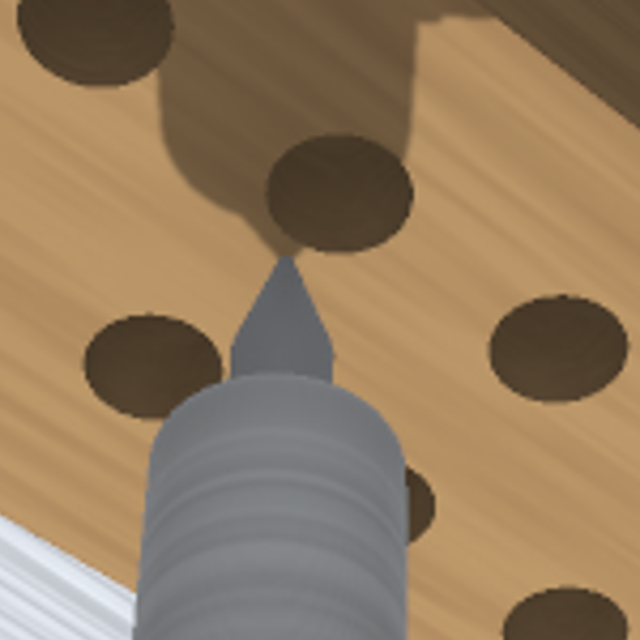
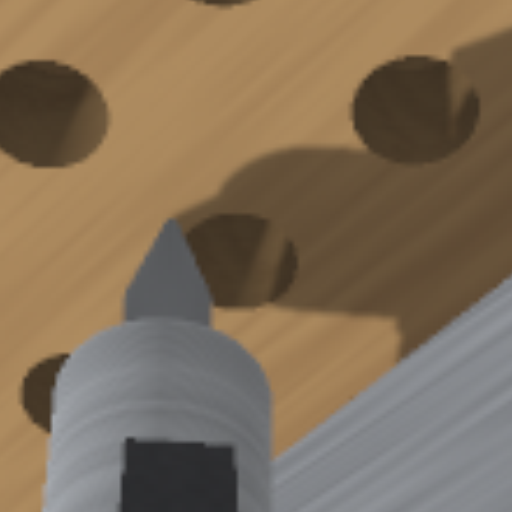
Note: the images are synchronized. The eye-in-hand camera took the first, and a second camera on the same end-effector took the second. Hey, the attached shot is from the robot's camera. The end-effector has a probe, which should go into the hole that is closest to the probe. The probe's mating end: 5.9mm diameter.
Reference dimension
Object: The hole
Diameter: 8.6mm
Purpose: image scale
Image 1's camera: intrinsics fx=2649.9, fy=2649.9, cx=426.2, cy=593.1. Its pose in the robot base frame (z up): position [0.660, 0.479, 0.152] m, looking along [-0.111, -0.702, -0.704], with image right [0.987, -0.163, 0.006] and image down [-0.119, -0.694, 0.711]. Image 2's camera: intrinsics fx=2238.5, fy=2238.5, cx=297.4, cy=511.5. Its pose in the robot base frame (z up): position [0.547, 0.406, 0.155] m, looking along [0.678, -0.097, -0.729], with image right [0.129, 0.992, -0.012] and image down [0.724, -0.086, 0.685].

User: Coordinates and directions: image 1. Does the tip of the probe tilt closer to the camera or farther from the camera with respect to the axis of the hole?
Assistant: farther

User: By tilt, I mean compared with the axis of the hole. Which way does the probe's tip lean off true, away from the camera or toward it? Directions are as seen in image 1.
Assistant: Away

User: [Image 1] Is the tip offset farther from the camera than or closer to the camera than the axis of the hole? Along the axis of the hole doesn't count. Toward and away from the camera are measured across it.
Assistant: farther

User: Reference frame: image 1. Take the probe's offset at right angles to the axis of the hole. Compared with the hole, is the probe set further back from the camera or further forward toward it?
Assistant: Further back

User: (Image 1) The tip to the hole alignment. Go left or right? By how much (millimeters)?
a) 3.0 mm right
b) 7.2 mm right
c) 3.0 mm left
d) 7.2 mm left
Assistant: a

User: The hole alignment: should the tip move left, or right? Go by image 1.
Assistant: right
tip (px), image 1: (285, 260)
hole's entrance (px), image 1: (339, 195)
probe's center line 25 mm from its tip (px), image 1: (274, 548)
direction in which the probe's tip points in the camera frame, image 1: [-0.01, -0.69, 0.72]
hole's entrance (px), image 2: (237, 262)
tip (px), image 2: (171, 223)
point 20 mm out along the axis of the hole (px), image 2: (227, 450)
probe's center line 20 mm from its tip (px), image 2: (162, 413)
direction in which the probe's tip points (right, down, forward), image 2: [-0.01, -0.69, 0.72]
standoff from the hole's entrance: 0.2 mm
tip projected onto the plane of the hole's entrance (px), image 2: (171, 222)
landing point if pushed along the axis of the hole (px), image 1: (286, 259)
